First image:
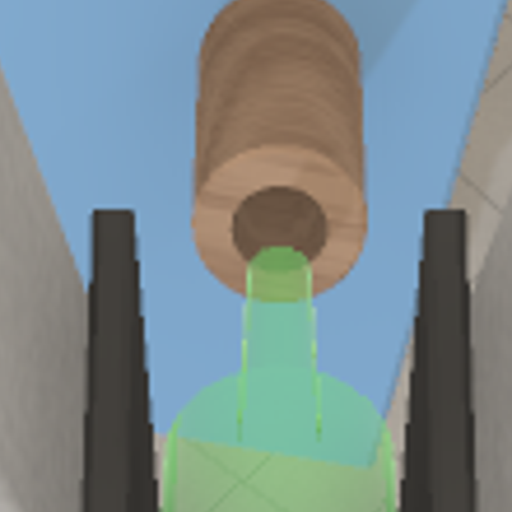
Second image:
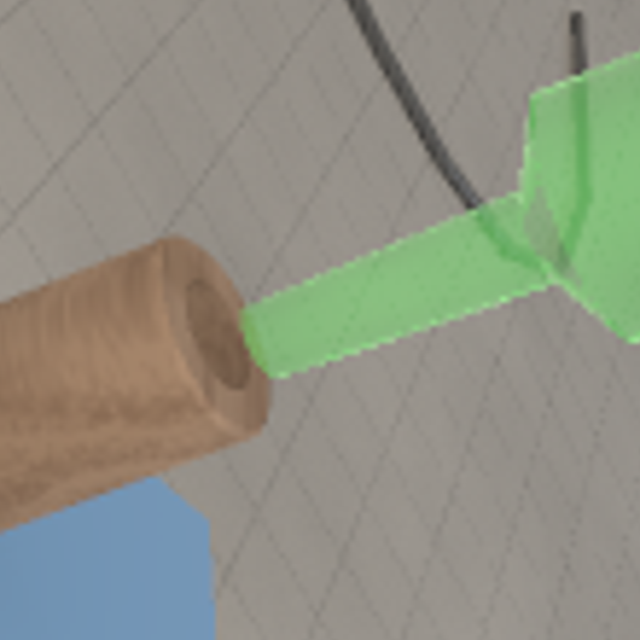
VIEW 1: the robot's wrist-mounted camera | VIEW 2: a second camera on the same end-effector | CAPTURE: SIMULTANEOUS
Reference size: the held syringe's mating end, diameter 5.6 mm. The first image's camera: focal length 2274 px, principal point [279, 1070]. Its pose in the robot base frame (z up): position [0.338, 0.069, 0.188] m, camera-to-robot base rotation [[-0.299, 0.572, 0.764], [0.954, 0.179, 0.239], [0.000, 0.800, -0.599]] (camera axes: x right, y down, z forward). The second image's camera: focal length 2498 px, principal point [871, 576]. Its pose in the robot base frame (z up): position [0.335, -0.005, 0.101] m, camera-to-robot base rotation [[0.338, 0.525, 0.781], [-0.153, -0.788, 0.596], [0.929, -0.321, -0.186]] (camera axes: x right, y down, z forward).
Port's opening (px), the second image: [217, 334]
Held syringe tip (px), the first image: [279, 273]
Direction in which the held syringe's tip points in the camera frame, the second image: [-0.93, 0.32, 0.19]
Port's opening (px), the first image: [279, 229]
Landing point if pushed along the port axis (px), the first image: [279, 262]
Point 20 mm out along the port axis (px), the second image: [530, 214]
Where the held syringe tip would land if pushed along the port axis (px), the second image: [240, 351]

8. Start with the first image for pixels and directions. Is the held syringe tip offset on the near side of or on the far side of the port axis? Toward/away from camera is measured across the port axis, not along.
Far side

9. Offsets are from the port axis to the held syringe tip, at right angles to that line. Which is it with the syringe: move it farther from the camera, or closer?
Move it closer to the camera, 2.6 mm.
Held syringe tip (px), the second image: [261, 343]
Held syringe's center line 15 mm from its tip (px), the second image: [492, 254]
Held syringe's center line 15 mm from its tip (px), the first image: [279, 405]

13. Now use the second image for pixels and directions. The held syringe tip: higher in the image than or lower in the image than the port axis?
Lower

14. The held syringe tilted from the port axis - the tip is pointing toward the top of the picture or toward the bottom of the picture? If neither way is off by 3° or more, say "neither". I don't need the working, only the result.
neither
